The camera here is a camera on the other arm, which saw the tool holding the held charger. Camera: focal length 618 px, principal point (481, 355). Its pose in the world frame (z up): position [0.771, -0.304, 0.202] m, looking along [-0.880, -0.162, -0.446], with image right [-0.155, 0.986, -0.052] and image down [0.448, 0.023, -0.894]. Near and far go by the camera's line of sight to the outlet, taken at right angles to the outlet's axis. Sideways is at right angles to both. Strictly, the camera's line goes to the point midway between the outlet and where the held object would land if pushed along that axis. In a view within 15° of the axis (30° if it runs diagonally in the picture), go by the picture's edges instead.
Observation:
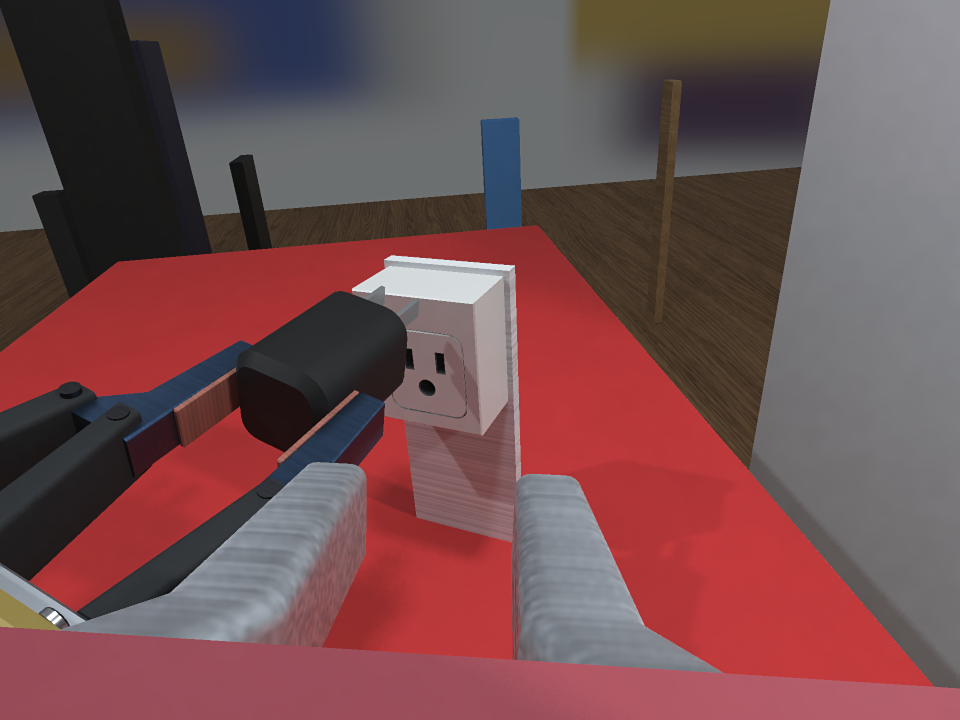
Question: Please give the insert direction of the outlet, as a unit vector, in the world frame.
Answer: [-0.97, 0.25, 0.00]

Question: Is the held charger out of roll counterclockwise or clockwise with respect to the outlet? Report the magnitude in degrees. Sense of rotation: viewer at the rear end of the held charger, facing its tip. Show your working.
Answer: Across its tip, its midline runs from (380, 306) to (418, 321)
Matched to the outlet, that would run from (381, 311) to (418, 316)
So it's rolled about 14° clockwise
Final answer: Clockwise, 14°

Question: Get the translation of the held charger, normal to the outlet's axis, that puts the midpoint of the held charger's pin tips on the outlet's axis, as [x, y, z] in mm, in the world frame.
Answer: [0.2, 0.6, -28.1]

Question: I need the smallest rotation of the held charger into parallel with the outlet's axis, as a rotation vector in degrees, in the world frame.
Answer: [-1, -3, 2]

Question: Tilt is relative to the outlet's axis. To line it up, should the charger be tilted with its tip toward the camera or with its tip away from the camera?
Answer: Tilt it 4° with its tip away from the camera.

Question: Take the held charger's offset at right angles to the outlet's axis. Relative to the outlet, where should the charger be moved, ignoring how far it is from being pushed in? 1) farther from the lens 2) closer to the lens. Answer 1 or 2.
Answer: 1

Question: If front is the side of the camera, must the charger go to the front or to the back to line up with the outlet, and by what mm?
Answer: To the back, 18.2 mm.

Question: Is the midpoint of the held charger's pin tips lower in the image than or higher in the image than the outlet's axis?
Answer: Higher

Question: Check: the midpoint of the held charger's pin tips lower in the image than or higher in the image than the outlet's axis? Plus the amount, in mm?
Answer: Higher, 21.4 mm

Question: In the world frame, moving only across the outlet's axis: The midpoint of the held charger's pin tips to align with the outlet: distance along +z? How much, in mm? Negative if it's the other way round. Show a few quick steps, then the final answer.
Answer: Move down in the image ≈ 21.4 mm, along [0.16, 0.65, -0.75]
Move farther from the camera ≈ 18.2 mm, along [-0.18, -0.72, -0.67]
z: 21.4 × -0.75 + 18.2 × -0.67 = -28.2 mm
Final answer: -28.2

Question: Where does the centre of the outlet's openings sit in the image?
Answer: (425, 373)

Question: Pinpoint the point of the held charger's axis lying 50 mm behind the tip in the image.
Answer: (300, 394)

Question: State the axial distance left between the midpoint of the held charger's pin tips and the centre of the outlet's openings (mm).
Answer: 11.6 mm

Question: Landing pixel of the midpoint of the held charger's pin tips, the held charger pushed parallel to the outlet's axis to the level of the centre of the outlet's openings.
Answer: (416, 301)

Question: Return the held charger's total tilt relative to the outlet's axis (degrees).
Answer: 4°
